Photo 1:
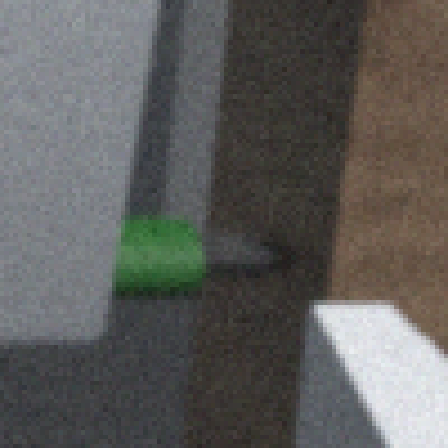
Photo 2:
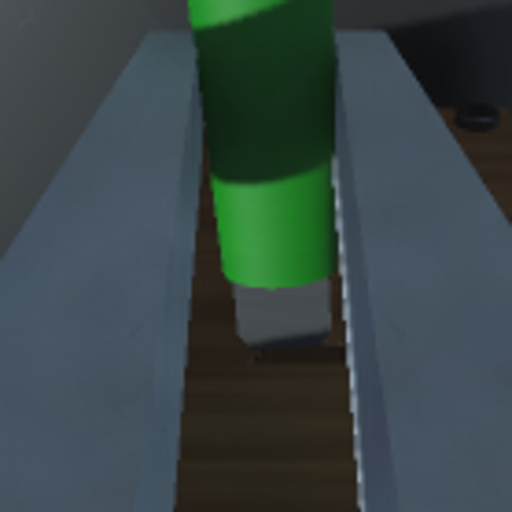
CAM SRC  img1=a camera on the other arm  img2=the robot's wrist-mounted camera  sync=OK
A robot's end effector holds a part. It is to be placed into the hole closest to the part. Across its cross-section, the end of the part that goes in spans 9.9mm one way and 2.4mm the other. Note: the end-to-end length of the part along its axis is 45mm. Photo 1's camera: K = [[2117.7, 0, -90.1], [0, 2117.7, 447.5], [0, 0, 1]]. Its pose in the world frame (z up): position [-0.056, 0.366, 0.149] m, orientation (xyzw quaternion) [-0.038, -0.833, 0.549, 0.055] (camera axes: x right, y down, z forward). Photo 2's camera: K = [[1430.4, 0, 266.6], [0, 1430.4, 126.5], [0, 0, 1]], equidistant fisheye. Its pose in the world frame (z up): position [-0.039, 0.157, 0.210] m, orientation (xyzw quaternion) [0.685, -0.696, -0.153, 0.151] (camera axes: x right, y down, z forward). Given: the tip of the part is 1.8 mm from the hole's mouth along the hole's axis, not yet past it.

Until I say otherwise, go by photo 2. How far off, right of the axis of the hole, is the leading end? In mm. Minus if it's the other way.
-2.2
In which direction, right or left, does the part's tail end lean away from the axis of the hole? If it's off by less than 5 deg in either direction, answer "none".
none
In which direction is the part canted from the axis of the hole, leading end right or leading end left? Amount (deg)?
Right, 4 deg
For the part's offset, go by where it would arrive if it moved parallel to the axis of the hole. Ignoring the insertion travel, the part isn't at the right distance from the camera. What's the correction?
Move it farther from the camera.
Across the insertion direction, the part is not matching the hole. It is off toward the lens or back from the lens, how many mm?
Toward the lens, 0.8 mm.
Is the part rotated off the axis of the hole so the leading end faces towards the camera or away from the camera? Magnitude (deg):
0 deg
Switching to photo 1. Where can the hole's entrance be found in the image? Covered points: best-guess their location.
(281, 258)
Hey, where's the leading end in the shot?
(271, 257)
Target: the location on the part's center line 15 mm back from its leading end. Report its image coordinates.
(135, 258)
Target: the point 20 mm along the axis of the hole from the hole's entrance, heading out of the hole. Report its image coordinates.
(99, 255)
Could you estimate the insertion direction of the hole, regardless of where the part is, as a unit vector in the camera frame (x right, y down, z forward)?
[0.99, 0.00, 0.12]
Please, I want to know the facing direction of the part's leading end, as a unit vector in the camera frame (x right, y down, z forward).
[0.98, -0.03, 0.18]
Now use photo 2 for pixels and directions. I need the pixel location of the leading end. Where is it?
(285, 343)
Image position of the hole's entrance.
(305, 353)
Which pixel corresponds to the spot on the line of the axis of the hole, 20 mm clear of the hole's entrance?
(308, 190)
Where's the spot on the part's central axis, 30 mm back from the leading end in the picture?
(267, 87)
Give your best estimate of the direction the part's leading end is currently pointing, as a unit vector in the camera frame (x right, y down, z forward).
[0.07, 0.91, 0.42]
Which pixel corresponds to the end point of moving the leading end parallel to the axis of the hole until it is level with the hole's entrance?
(285, 357)
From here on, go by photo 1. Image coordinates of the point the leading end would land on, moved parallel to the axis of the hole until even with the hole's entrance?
(287, 257)
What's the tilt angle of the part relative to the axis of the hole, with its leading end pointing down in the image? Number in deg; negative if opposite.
-1
